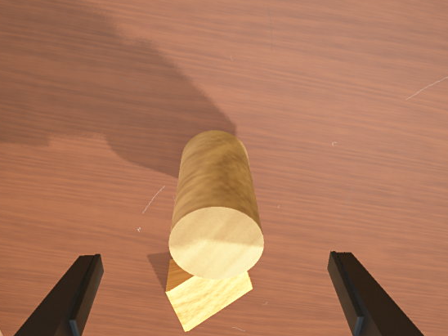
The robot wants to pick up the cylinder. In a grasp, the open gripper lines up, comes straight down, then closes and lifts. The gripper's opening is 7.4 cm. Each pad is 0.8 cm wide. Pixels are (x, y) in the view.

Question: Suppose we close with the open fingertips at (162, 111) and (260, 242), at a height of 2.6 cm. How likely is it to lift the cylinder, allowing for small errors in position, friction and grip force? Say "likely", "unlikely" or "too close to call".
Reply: likely
